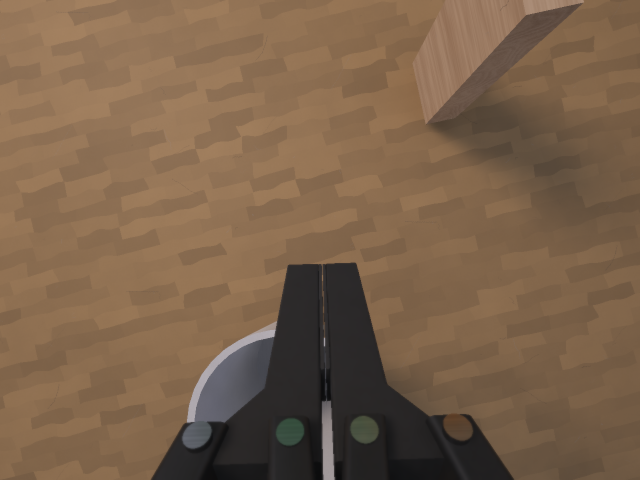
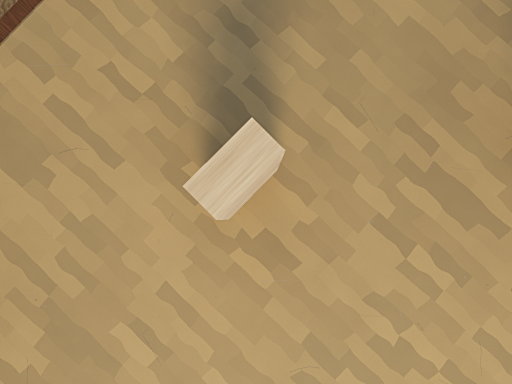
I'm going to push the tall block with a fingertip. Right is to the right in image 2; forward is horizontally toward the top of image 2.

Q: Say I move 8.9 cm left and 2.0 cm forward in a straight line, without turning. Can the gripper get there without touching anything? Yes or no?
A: Yes
